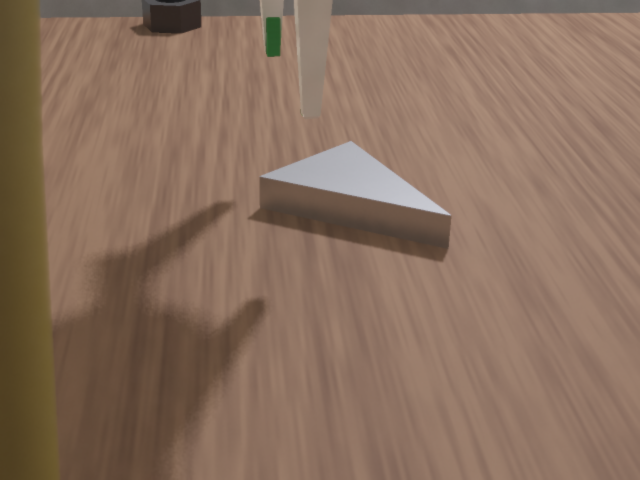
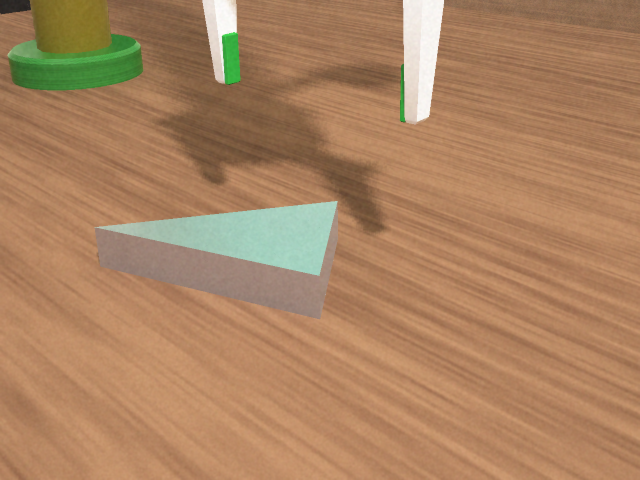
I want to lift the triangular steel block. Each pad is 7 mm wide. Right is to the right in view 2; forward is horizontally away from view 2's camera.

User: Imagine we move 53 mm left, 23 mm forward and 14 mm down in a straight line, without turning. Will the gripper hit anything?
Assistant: No
